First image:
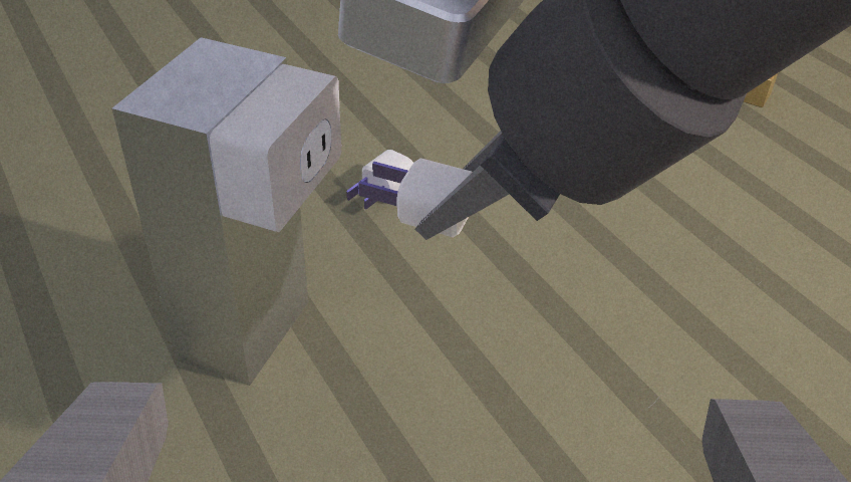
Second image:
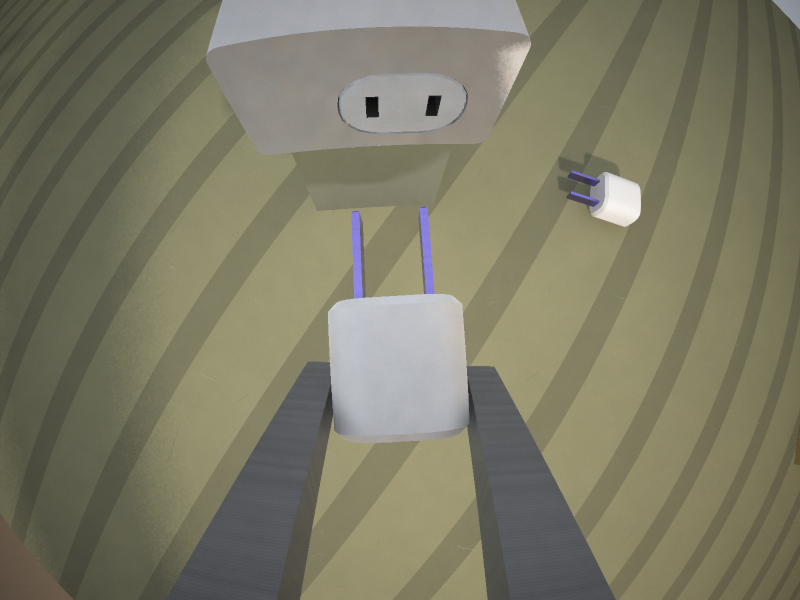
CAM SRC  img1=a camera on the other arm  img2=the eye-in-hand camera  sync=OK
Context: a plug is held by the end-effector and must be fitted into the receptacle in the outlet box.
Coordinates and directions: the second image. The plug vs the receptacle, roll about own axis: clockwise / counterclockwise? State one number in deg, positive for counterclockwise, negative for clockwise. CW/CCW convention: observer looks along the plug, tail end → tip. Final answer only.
3
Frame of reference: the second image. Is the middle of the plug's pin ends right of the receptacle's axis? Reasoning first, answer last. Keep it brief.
Tip at (389, 213), receptacle at (402, 106)
Gap along the axis ≈ 23.0 mm
Pushed straight in, it lands at (383, 116)
Its miss has a component of 19.9 px left
Scale that way ≈ 4.74 px/mm
Offset = 19.9 / 4.74 = 4.2 mm
Answer: no
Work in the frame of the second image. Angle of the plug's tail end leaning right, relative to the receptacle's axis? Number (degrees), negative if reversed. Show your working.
Tip at (389, 213)
30 mm back along its center line: (399, 371)
If it were straight, that would be at (400, 371)
The difference has a component of 1.4 px left
At about 5.51 px/mm, that's 1.4 / 5.51 = 0.3 mm
Its tail end leans asin(0.3 / 30) = 1° that way, so its tip points right
Answer: -1
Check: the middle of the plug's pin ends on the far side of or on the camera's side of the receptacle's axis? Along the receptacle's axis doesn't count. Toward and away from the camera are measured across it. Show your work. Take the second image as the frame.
The second image: tip at (389, 213), receptacle at (402, 106)
The first image: tip at (366, 178), receptacle at (316, 150)
Let g be the gap along the axis, d the offset away from the second image's camera, and s the offset to the right in the second image
s ≈ -4.2 mm
In the second image it looks 20.4 mm out along the axis: 0.81 g + 0.59 d + 0.02 s = 20.4
In the first image it looks 5.2 mm across the axis (down is positive): 0.73 d - 0.68 s = 5.2
Solving: g = 23.0 mm, d = 3.2 mm
Answer: far side
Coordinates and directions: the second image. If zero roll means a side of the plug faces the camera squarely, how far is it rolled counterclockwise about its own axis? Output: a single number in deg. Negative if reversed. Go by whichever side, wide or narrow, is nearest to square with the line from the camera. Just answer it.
1
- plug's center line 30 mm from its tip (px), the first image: (438, 197)
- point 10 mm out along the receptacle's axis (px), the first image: (339, 156)
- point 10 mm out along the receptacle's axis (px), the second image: (406, 146)
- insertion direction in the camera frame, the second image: [-0.07, -0.99, 0.14]
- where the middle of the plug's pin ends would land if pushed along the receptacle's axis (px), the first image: (312, 163)
